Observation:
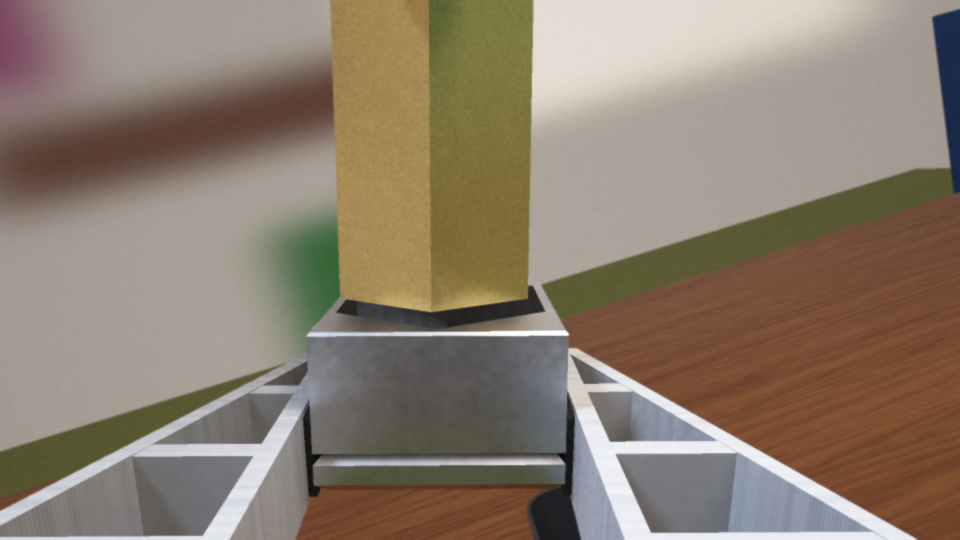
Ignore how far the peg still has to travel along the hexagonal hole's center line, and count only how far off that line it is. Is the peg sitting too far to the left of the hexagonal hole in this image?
Yes
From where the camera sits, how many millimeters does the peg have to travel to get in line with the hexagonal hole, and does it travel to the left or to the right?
1.0 mm, to the right
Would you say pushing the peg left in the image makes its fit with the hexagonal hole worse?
Yes
